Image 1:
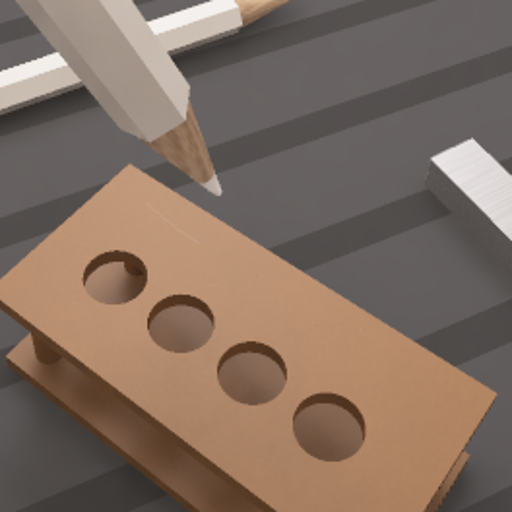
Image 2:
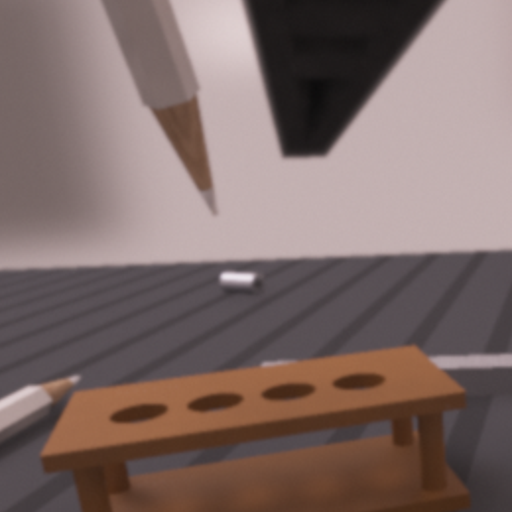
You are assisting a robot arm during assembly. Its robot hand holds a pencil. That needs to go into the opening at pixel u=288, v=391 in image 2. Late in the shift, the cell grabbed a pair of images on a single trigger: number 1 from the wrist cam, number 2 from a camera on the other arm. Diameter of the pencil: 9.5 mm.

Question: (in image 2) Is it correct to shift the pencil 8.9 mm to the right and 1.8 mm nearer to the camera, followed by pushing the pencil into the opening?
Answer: Not yet. Swing the pencil's upper end 11° to the right and 21° further from the camera, pivoting on its lower end. Then make that move, and slide it straight in.
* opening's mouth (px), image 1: [251, 372]
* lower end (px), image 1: [218, 192]
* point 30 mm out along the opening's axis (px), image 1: [261, 255]
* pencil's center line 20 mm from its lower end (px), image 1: [158, 112]
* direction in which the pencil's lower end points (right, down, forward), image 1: [0.37, 0.54, 0.76]
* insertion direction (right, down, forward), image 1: [0.00, 0.70, 0.71]
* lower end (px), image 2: [215, 214]
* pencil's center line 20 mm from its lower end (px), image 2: [174, 102]
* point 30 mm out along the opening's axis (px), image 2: [269, 234]
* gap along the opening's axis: 34.2 mm
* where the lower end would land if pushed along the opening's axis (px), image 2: [242, 394]
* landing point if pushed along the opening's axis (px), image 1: [214, 331]
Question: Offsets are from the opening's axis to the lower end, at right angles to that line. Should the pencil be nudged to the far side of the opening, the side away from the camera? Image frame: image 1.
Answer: No
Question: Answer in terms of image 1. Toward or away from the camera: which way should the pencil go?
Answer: Toward the camera
